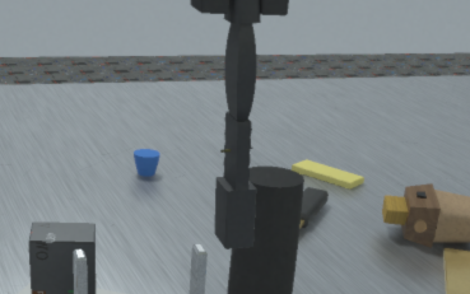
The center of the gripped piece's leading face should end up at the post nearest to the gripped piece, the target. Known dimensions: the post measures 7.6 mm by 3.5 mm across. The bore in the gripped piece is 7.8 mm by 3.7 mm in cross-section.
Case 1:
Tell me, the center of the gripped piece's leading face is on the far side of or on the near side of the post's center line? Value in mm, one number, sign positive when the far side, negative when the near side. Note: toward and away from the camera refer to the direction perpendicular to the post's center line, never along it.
7

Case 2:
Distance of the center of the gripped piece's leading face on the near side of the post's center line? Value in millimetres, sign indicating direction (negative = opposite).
-7

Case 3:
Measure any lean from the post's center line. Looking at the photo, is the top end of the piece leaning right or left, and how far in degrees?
Left, 3°
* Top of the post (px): [199, 247]
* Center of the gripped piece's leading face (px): [233, 240]
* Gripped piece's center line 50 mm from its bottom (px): [239, 91]
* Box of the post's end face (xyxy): [193, 243, 206, 252]
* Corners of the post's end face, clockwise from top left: [193, 243], [201, 243], [206, 251], [198, 252]
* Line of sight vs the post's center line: 66°

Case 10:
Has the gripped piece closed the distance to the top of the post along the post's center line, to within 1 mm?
Yes
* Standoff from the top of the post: 0 mm
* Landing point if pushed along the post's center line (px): [233, 241]
